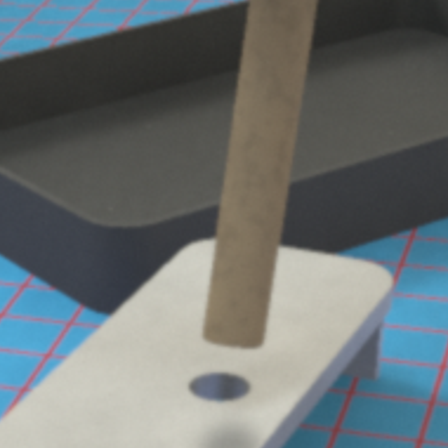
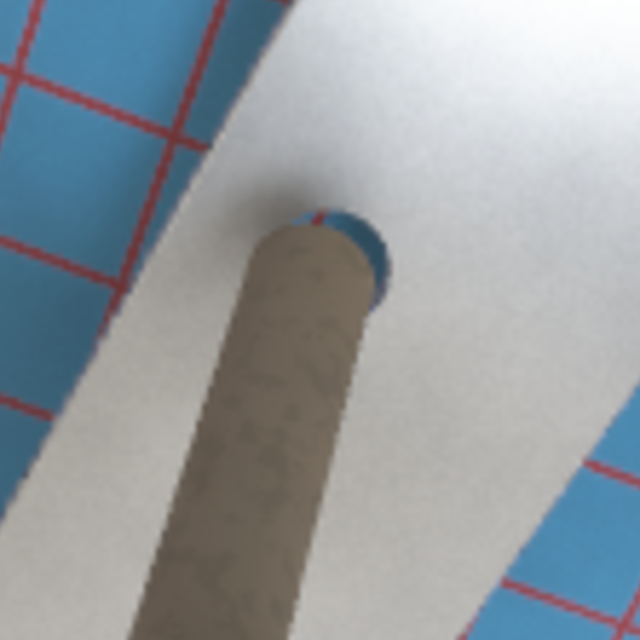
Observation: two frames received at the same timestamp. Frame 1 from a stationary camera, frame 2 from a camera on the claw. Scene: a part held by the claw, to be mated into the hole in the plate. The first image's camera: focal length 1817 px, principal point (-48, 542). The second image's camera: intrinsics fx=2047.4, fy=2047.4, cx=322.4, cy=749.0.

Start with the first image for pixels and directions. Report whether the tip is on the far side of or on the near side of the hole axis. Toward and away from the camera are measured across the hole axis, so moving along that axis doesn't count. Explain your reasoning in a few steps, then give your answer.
The first image: tip at (232, 343), hole at (219, 386)
The second image: tip at (312, 274), hole at (329, 271)
Let g be the gap along the axis, d the offset away from the first image's camera, and s the offset to the right in the first image
s ≈ 2.3 mm
In the first image it looks 8.7 mm out along the axis: 0.88 g + 0.47 d = 8.7
In the second image it looks 0.3 mm out along the axis: 0.31 g + 0.94 d - 0.16 s = 0.3
Solving: g = 11.5 mm, d = -3.1 mm
So: Near side
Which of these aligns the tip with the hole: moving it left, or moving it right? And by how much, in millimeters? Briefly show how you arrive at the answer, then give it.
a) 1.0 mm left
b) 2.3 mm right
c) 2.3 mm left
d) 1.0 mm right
Tip at (232, 343), hole at (219, 386)
Gap along the axis ≈ 11.5 mm
Pushed straight in, it lands at (230, 393)
Its miss has a component of 11.2 px right
Scale that way ≈ 4.96 px/mm
Offset = 11.2 / 4.96 = 2.3 mm
So: c
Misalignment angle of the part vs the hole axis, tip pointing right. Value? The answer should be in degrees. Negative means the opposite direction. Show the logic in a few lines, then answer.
Tip at (232, 343)
50 mm back along its center line: (270, 86)
If it were straight, that would be at (241, 99)
The difference has a component of 29.7 px right
At about 5.37 px/mm, that's 29.7 / 5.37 = 5.5 mm
Its back end leans asin(5.5 / 50) = 6° that way, so its tip points left
So: -6
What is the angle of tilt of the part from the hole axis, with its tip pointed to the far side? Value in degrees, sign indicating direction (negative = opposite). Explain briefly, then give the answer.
If it were straight, the part would be seen about 63° from end-on
It's seen about 81° from end-on
Its back end leans 81 - 63 = 18° to the far side, so its tip points to the near side
So: -18
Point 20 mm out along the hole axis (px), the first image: (222, 297)
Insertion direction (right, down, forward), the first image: [0.05, 0.84, 0.54]
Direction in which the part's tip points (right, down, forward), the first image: [-0.10, 0.96, 0.28]
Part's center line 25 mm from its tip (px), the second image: (266, 435)
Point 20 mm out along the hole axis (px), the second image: (330, 337)
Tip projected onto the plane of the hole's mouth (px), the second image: (312, 239)
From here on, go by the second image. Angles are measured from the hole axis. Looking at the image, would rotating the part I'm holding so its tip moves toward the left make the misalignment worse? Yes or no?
No
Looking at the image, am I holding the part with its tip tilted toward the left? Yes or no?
No
